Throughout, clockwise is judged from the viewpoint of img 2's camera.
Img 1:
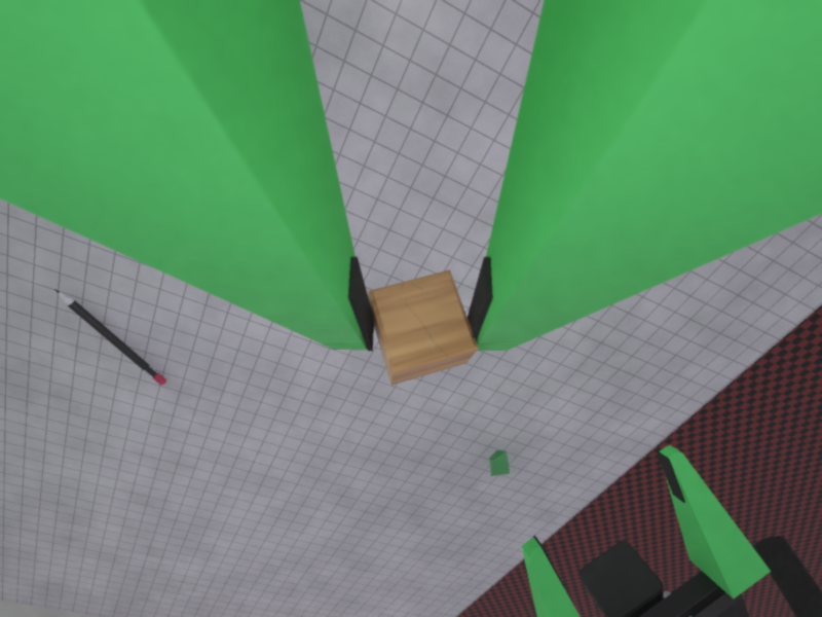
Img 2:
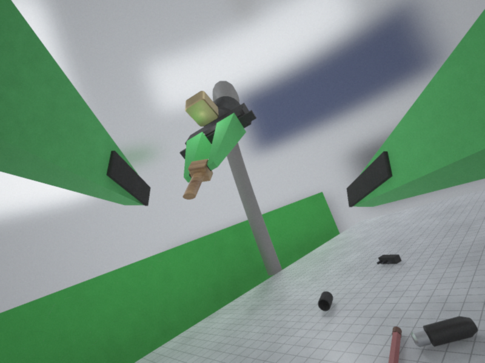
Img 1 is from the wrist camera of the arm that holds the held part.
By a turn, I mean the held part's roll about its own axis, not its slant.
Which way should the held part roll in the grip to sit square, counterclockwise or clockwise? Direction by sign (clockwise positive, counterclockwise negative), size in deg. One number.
-18
